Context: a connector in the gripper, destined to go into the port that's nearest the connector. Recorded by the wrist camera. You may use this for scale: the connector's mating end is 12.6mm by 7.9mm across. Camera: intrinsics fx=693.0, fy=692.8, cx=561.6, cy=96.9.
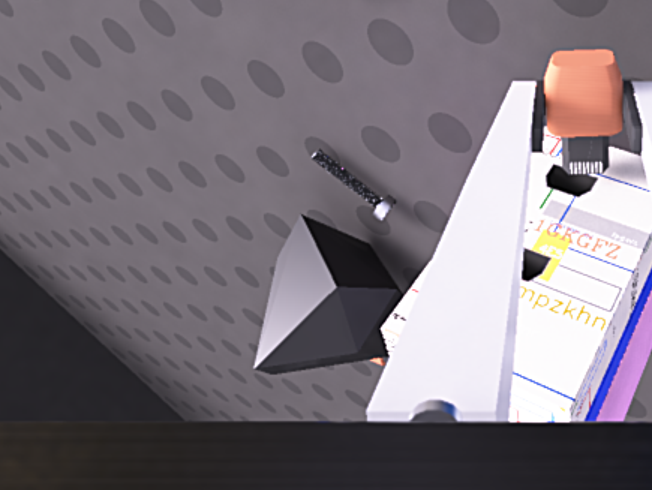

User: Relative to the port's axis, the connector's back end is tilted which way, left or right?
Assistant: Left
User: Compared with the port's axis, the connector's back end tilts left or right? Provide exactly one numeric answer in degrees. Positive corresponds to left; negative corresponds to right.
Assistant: 2
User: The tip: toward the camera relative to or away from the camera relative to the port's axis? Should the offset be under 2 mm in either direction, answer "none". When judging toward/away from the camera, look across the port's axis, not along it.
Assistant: none
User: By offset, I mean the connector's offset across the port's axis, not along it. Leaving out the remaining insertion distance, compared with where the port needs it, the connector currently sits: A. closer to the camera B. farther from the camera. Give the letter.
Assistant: B
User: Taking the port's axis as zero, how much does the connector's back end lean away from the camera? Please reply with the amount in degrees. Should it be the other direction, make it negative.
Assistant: 9
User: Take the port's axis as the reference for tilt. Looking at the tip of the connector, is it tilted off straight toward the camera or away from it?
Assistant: Toward
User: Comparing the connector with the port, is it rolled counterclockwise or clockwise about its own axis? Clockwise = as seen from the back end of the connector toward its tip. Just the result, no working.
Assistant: Counterclockwise
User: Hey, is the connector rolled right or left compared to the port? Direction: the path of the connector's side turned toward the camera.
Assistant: Right
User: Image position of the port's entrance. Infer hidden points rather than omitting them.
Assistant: [569, 181]
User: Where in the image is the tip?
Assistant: [585, 165]
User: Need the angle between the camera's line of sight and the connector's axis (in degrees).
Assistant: 54°
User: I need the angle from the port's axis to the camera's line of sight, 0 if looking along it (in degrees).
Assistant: 43°
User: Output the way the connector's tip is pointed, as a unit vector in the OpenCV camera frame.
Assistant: [0.04, 0.86, 0.50]
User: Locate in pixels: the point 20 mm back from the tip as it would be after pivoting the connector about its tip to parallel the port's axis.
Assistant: [587, 109]
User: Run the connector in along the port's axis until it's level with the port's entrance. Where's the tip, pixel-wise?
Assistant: [585, 177]
